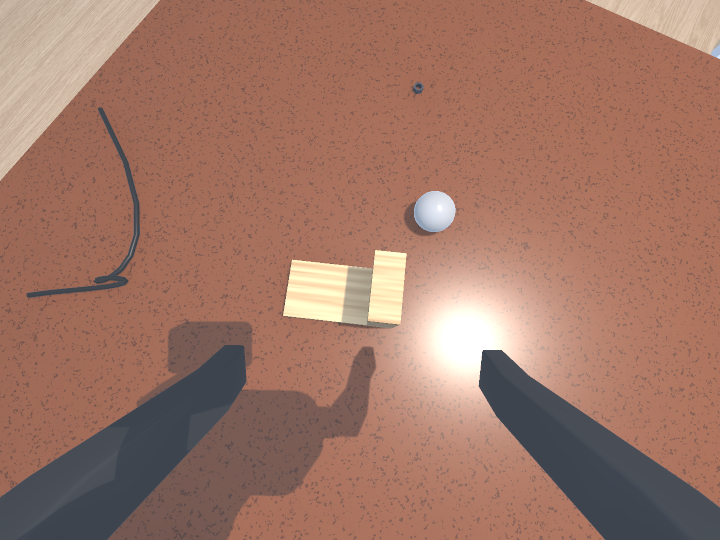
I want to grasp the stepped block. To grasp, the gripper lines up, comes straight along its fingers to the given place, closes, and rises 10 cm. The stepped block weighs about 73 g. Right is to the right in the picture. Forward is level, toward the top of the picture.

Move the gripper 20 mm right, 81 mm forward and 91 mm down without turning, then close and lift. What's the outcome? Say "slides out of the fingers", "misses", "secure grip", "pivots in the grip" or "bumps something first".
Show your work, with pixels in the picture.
Open fingertips: (319, 248) and (457, 250)
Their height above the table: 59 mm
Way in: clear.
The fingers overlap it by 19 mm from their tips.
Width at the pads: 23 mm
Once gripped, the pads press on it head-on.
Weight: about 73 g
Center of mass: (366, 293)
The pads can hold that.
Answer: secure grip
